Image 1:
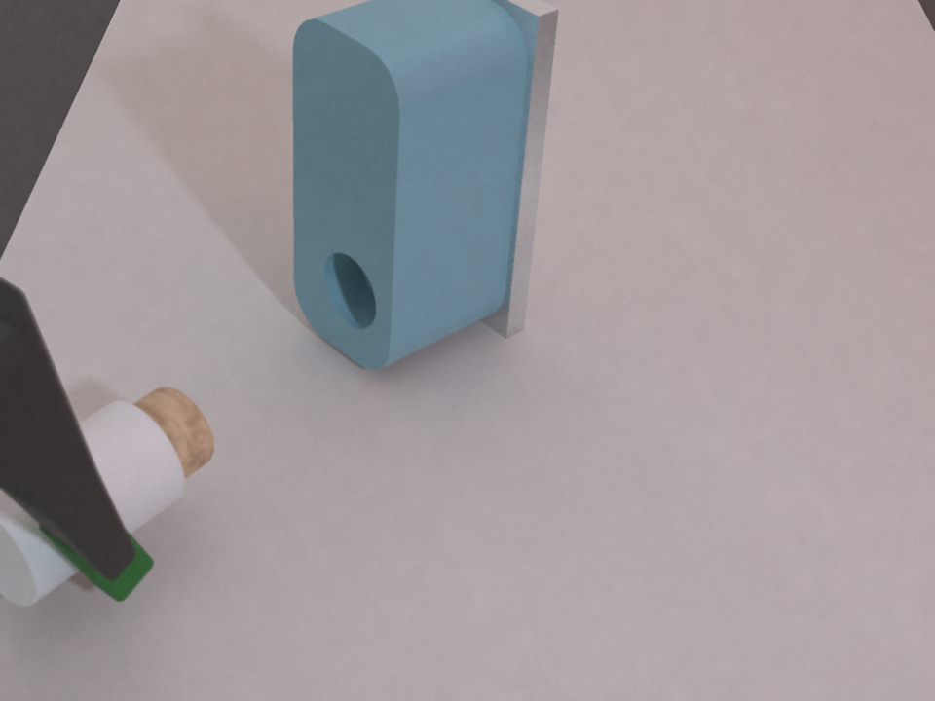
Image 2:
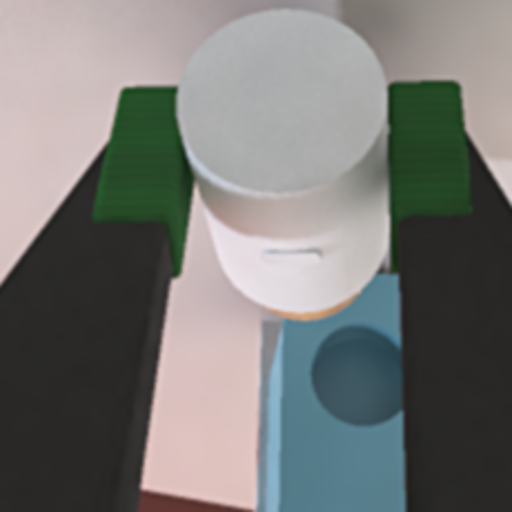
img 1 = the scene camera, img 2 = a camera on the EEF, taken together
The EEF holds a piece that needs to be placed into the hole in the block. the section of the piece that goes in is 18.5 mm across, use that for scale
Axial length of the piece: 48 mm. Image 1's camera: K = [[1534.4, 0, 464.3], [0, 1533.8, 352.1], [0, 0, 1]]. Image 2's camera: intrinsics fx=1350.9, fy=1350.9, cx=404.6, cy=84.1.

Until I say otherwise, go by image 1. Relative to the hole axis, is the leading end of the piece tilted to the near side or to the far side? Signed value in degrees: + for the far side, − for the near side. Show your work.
If it were straight, the piece would be seen about 66° from end-on
It's seen about 62° from end-on
Its tail end leans 66 - 62 = 4° to the near side, so its leading end points to the far side
So: +4

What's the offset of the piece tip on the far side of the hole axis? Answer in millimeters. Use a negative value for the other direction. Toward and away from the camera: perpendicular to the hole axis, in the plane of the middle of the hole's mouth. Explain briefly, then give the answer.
Image 1: leading end at (184, 424), hole at (349, 291)
Image 2: leading end at (307, 260), hole at (363, 373)
Let g be the gap along the axis, d the offset away from image 1's camera, and s the offset downward in image 1
s ≈ 11.1 mm
In image 1 it looks 42.2 mm out along the axis: 0.85 g + 0.53 d - 0.01 s = 42.2
In image 2 it looks 10.8 mm out along the axis: 0.29 g + 0.89 d + 0.35 s = 10.8
Solving: g = 56.4 mm, d = -10.6 mm
So: -10.6

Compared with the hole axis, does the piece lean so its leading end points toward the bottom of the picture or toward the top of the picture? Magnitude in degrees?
8° up

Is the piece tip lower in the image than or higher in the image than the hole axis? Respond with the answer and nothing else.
lower
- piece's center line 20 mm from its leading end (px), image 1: (109, 475)
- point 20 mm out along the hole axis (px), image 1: (280, 322)
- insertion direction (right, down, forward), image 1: [0.73, -0.37, 0.57]
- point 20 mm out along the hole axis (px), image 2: (378, 341)
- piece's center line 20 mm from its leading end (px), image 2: (298, 202)
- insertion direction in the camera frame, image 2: [-0.15, 0.46, 0.88]
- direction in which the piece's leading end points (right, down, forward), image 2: [0.00, 0.50, 0.87]
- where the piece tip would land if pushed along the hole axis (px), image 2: (278, 367)
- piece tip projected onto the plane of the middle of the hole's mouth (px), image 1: (392, 324)

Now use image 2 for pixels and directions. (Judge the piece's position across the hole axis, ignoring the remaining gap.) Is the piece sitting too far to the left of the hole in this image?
Yes
